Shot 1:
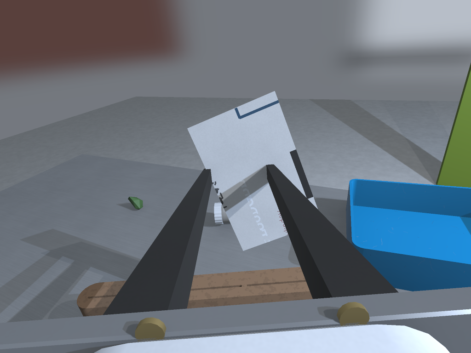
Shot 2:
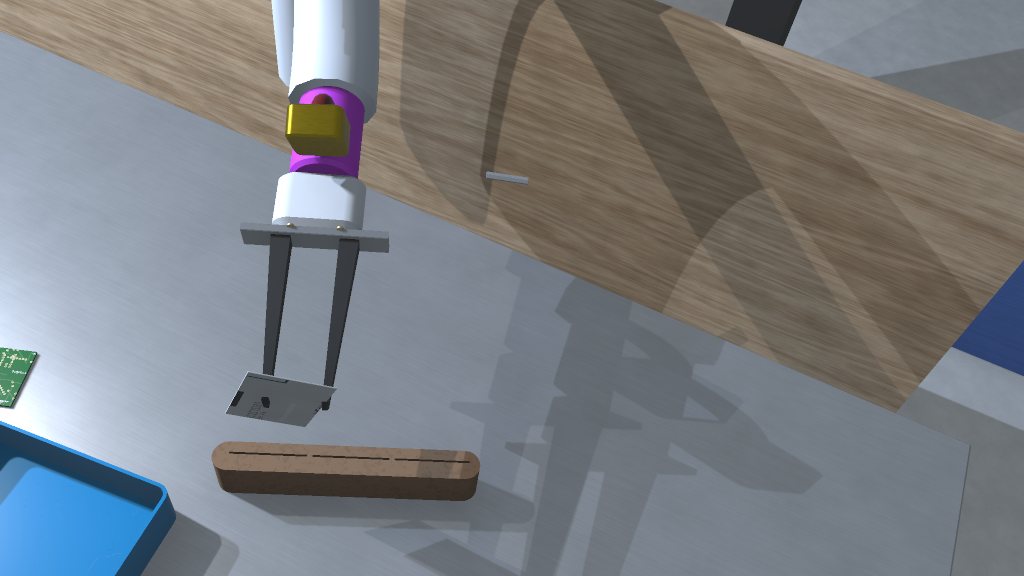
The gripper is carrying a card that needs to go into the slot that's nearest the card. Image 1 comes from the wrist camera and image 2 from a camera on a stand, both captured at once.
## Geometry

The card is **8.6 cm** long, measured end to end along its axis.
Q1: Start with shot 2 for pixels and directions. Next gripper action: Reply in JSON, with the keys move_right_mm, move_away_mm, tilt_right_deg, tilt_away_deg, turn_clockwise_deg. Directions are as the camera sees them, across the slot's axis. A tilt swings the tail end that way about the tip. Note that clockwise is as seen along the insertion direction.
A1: {"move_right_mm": -2.6, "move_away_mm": -1.5, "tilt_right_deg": -13, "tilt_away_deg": 17, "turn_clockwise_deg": 0}

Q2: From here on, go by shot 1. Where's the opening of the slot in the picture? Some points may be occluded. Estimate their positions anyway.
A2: (284, 282)

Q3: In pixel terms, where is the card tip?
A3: (282, 236)

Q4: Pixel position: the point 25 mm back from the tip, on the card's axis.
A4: (268, 203)

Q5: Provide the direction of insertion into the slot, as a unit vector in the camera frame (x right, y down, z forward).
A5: [0.08, 0.88, 0.46]

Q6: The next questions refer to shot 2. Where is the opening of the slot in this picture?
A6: (268, 454)

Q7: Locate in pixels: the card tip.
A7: (265, 420)

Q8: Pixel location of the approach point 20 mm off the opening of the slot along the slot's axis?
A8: (265, 440)

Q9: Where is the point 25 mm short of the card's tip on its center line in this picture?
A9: (273, 409)

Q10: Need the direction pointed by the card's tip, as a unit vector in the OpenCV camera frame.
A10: [-0.41, 0.40, 0.82]

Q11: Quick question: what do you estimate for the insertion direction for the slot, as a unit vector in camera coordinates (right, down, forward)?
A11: [-0.11, 0.62, 0.78]

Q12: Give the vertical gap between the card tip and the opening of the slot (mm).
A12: 44.1

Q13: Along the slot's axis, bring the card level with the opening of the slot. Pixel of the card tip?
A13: (271, 451)

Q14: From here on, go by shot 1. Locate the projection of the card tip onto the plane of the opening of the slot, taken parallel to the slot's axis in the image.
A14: (282, 285)

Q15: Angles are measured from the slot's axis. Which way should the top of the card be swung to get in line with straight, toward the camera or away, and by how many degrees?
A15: Toward the camera, 9.2°

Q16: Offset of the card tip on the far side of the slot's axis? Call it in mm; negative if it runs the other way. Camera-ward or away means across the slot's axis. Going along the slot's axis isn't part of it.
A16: -2.6
